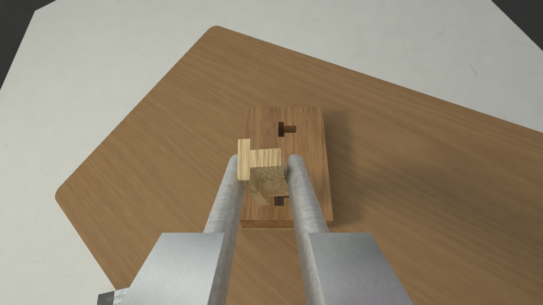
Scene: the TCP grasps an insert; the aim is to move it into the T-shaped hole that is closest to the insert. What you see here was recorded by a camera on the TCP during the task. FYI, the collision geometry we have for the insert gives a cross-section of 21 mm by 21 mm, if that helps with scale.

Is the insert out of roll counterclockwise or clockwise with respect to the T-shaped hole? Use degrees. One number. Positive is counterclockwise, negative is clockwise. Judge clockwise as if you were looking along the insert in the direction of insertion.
1

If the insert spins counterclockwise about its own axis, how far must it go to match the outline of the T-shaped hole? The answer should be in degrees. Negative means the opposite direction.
-1

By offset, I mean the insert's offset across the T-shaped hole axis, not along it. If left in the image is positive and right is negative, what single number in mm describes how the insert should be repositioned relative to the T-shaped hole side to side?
-10 mm

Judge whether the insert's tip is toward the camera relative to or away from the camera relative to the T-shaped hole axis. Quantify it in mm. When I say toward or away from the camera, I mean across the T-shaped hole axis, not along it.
toward, 5 mm

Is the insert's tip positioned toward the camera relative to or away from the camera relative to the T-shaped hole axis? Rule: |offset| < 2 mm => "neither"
toward
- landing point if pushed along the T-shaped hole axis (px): (275, 197)
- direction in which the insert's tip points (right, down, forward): [0.14, 0.34, 0.93]
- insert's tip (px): (275, 189)
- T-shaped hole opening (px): (289, 191)
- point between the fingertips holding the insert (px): (266, 170)

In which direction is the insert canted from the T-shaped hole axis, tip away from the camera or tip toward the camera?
away

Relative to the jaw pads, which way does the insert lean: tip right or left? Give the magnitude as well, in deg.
right, 8°
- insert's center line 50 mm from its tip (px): (264, 169)

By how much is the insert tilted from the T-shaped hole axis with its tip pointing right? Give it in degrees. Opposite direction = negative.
6

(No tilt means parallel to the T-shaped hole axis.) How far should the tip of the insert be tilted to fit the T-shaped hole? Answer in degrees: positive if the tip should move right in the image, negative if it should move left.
-6°
